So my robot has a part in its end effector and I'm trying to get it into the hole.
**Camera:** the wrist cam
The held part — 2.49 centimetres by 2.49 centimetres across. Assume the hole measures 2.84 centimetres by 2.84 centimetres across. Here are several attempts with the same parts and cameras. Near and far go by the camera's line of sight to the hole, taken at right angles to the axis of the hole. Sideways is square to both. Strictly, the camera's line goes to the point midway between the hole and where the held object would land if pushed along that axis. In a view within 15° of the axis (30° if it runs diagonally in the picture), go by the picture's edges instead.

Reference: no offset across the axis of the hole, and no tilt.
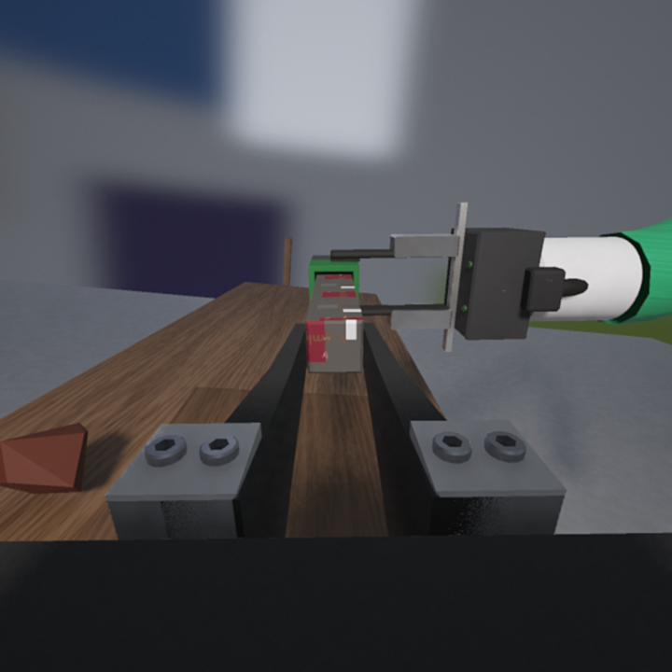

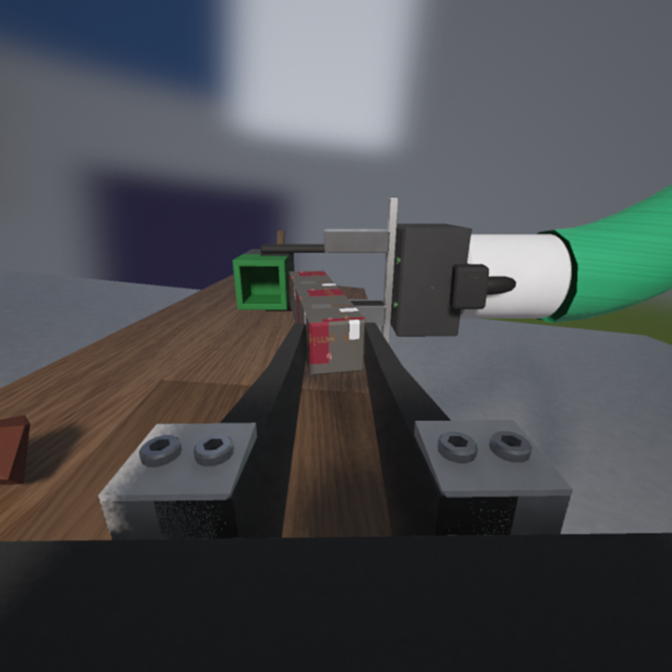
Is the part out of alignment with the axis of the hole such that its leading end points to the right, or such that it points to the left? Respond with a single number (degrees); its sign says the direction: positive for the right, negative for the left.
-10
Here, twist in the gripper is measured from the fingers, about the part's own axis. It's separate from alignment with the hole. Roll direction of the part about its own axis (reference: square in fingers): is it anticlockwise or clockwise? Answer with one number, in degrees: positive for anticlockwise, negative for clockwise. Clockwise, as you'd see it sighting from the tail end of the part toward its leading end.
-1
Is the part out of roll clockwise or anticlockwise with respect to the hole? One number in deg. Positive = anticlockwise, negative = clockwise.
0
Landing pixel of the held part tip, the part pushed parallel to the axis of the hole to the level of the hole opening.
(306, 286)
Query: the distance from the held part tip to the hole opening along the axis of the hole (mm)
2

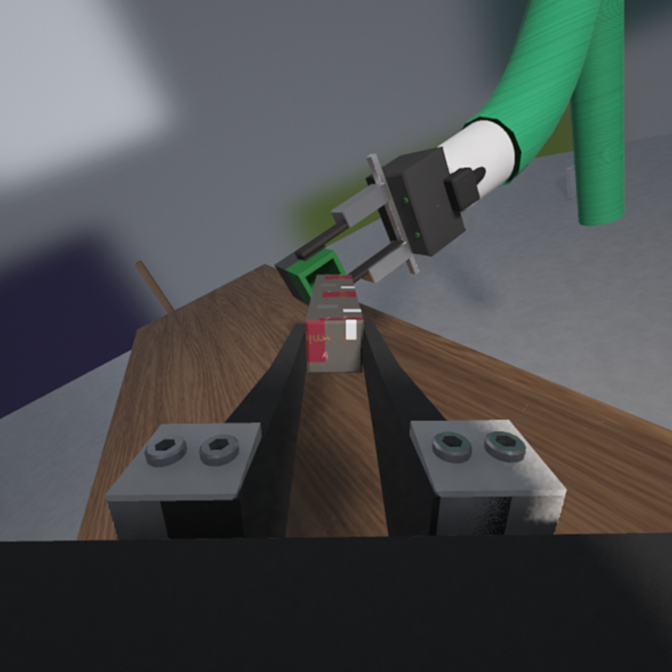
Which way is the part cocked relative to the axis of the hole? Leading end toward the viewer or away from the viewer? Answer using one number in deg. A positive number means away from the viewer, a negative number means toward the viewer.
24
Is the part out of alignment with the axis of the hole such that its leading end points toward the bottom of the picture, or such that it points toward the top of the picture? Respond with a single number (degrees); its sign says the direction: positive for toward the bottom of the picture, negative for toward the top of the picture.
-11
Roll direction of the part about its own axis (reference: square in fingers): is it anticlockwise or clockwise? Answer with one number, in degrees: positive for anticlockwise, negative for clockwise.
0
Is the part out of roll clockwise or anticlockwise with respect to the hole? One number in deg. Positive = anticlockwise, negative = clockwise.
-28
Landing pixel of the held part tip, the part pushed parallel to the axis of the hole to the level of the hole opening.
(316, 283)
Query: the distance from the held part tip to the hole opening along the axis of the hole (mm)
32

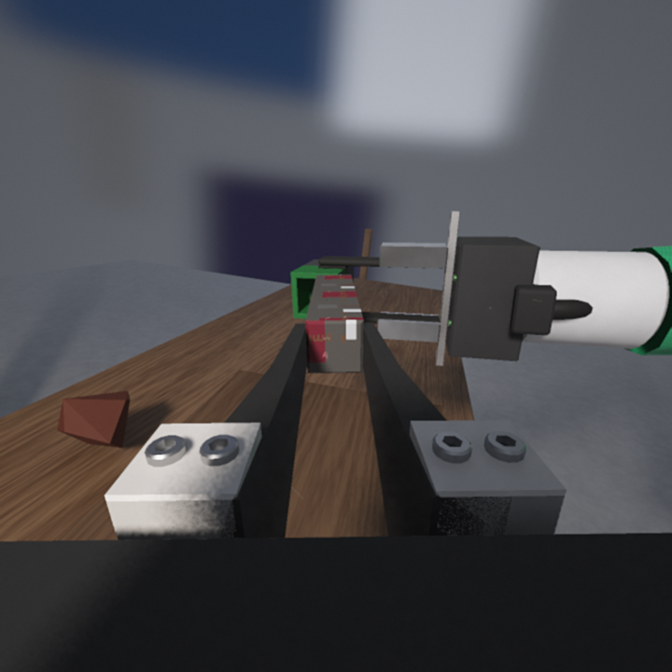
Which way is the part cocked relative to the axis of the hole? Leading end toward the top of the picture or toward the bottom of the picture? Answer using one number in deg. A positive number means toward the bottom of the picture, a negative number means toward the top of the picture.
2
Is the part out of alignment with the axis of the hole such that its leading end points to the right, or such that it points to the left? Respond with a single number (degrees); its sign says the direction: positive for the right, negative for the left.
-14
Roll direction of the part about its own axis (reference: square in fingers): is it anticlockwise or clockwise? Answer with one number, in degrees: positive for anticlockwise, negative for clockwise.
0
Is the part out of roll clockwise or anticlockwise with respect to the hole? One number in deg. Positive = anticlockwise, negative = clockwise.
0
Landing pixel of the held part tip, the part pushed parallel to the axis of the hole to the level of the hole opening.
(335, 289)
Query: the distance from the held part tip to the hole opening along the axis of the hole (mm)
6

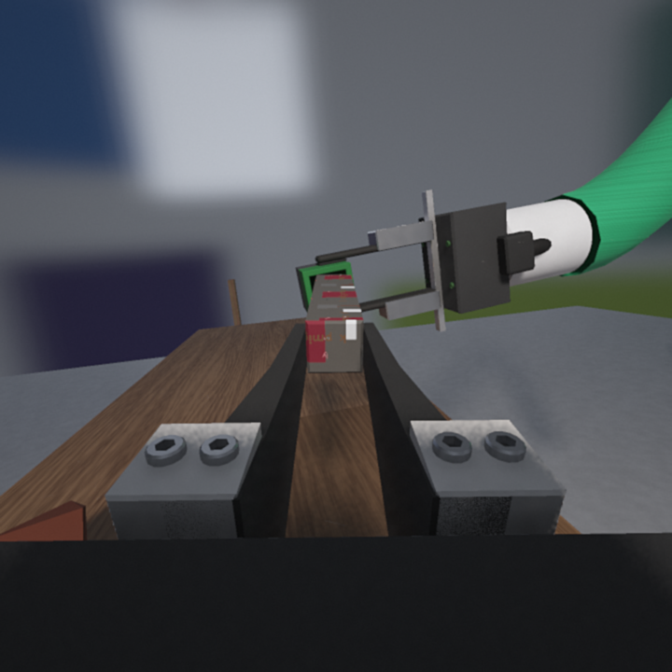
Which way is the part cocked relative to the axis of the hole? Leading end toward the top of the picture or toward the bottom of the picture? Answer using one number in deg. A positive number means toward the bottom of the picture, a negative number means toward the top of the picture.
-6
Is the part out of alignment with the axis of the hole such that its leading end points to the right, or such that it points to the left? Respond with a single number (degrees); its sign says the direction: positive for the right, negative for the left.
11
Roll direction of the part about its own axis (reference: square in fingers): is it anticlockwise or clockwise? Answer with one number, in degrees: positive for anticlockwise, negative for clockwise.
0
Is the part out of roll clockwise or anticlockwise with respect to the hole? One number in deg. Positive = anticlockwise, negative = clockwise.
-9
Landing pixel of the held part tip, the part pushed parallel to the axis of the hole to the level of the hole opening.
(332, 290)
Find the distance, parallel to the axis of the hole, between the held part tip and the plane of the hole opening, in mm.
Hard to tell when looking along the axis: probably 1 to 29 mm. A look from the side would help.

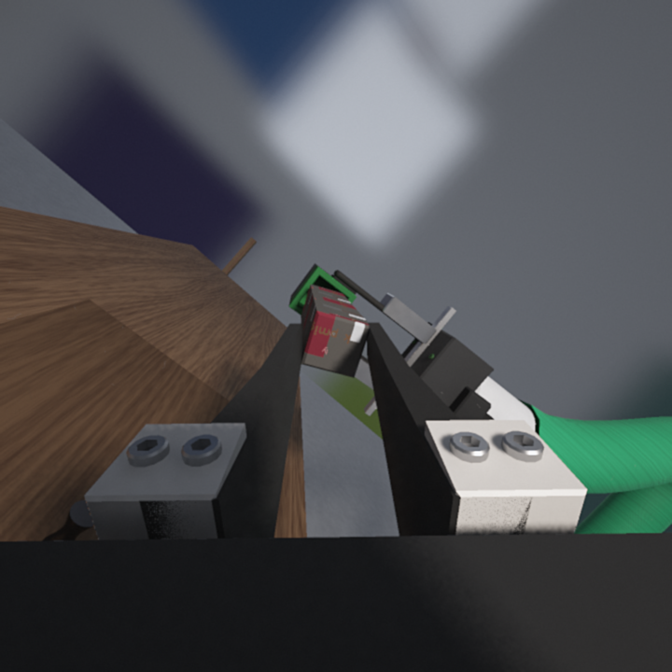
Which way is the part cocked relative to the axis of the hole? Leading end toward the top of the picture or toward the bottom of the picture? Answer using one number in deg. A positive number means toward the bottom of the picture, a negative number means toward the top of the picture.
0
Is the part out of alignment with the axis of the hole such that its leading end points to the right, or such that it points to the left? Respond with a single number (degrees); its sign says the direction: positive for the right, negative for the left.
0
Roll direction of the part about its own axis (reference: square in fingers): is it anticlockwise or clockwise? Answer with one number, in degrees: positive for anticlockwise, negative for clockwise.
-18
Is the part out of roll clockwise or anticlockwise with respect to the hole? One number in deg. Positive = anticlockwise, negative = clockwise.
20
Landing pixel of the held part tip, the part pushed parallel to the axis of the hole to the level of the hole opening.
(321, 303)
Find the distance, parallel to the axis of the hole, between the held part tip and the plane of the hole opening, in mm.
Hard to tell when looking along the axis: probably 0 to 27 mm. A look from the side would help.

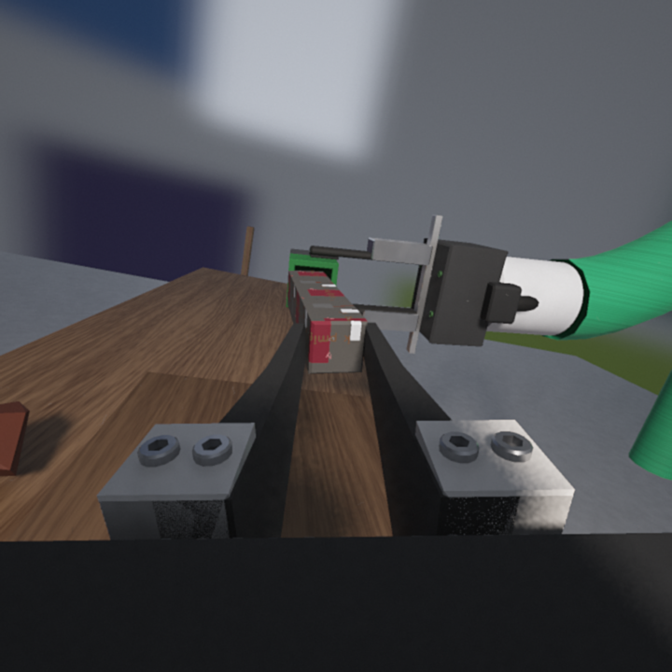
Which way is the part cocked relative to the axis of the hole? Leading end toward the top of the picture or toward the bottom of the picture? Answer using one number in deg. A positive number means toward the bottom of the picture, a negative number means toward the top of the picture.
-1
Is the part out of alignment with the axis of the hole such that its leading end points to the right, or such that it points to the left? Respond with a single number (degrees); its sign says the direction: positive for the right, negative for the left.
-6
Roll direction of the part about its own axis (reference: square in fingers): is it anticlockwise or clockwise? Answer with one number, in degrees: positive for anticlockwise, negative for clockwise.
-5
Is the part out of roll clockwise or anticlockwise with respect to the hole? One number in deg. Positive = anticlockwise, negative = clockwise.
2
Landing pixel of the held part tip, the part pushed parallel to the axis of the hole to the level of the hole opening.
(304, 284)
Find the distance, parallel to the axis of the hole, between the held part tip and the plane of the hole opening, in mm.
Hard to tell when looking along the axis: probably 6 to 34 mm. A look from the side would help.

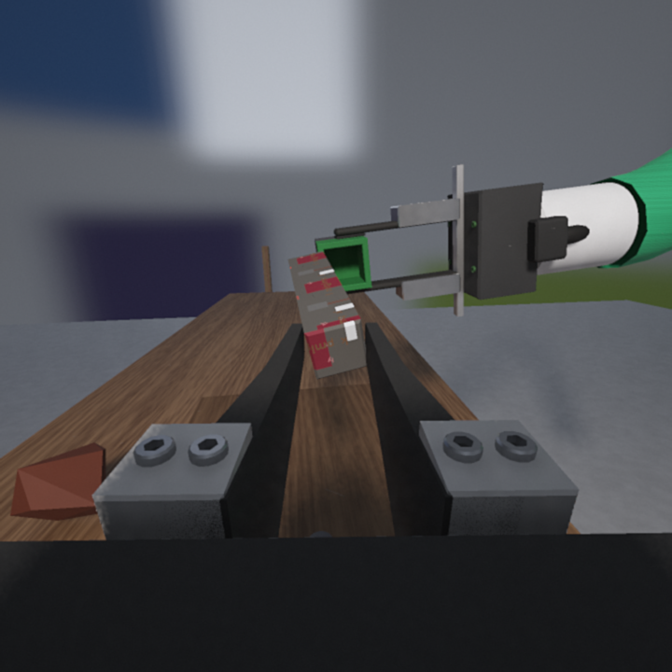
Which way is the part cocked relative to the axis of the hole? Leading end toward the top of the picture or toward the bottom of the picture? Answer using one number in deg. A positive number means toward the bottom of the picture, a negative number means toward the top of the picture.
-9
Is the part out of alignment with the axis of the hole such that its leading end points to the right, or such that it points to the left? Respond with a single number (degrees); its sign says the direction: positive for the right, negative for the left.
-5
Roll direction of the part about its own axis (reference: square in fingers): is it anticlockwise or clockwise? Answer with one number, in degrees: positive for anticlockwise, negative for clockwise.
10
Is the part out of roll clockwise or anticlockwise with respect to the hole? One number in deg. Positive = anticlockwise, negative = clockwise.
5
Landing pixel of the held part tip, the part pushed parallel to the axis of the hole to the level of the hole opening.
(308, 269)
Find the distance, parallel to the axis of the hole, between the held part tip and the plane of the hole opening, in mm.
Hard to tell when looking along the axis: probably 3 to 30 mm. A look from the side would help.
